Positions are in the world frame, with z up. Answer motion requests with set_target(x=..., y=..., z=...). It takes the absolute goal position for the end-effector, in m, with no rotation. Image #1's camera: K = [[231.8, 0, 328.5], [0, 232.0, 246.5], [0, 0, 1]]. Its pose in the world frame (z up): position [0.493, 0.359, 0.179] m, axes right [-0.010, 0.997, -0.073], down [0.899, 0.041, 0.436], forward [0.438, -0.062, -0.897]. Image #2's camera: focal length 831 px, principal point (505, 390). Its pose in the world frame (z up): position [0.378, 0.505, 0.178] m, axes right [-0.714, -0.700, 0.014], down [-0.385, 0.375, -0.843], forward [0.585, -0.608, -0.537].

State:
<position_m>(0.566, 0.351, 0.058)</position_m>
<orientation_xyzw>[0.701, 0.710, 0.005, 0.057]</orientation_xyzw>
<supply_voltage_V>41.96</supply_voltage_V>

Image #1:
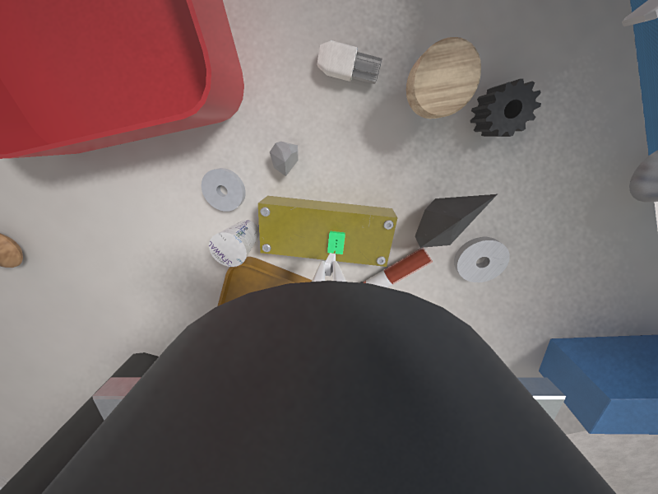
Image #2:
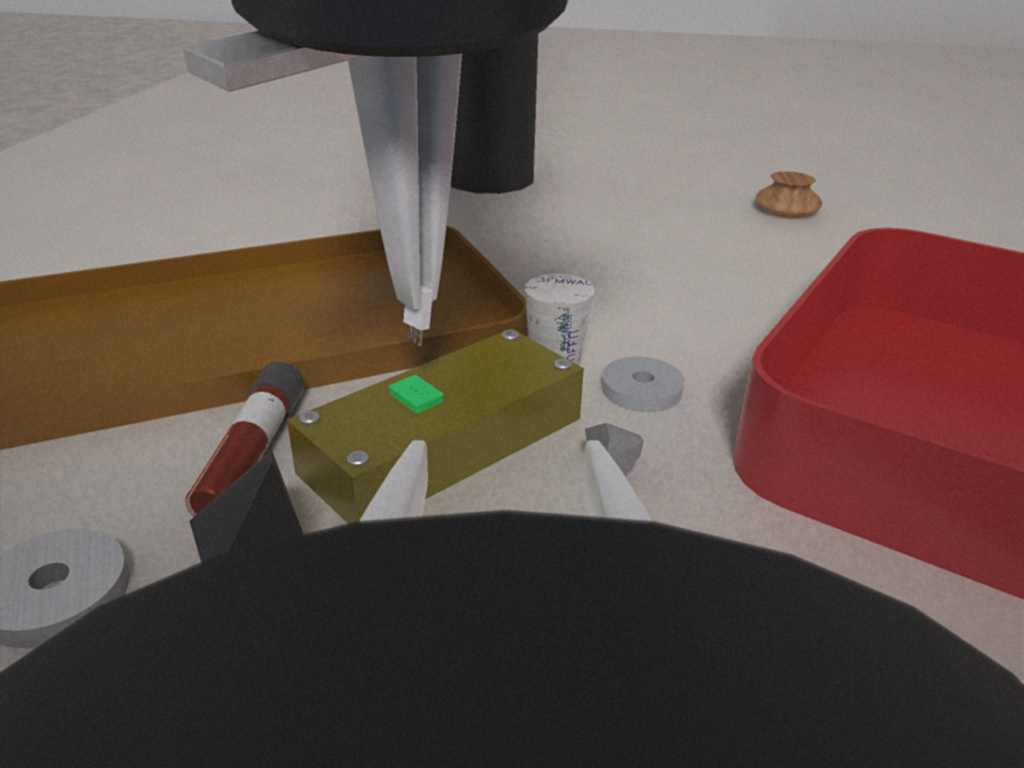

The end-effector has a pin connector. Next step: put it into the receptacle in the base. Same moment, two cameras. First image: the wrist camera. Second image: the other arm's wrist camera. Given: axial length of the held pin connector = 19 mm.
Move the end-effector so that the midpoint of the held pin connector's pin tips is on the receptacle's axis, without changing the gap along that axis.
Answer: set_target(x=0.567, y=0.351, z=0.058)

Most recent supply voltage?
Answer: 41.96 V
